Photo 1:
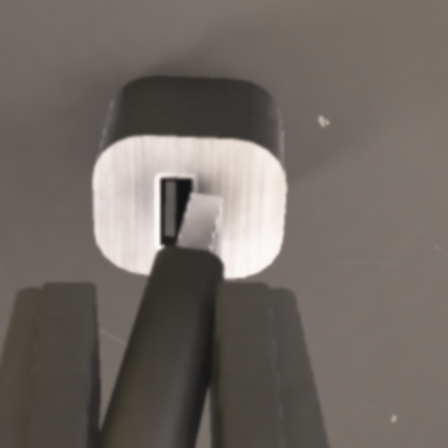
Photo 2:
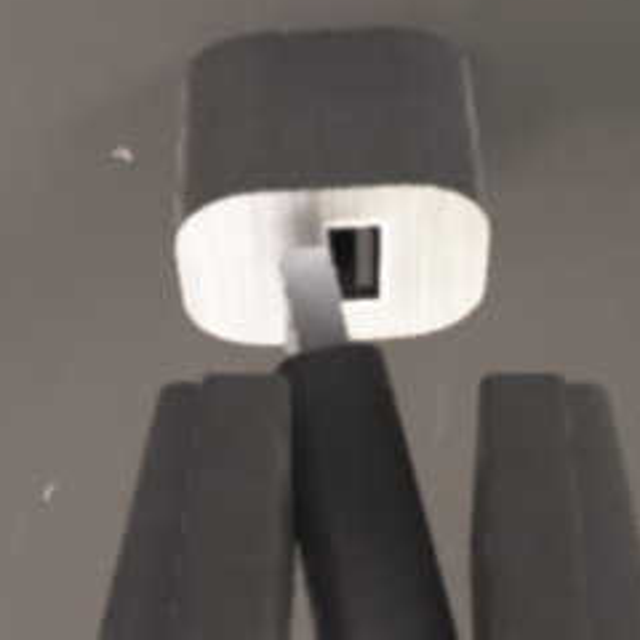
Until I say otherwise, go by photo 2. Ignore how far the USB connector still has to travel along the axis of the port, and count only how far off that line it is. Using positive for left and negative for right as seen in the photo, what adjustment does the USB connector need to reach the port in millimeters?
-5 mm

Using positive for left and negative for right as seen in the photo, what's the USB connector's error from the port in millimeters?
+5 mm

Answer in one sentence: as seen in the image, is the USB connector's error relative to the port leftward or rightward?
Its error is leftward.

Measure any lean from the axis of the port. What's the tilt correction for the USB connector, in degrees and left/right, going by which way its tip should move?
8° right

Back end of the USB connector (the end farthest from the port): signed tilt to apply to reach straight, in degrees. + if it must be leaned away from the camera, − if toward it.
8°

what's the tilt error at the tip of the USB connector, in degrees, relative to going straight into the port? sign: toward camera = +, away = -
-8°

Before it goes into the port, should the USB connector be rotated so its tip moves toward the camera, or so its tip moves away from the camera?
It should be rotated so its tip moves toward the camera.
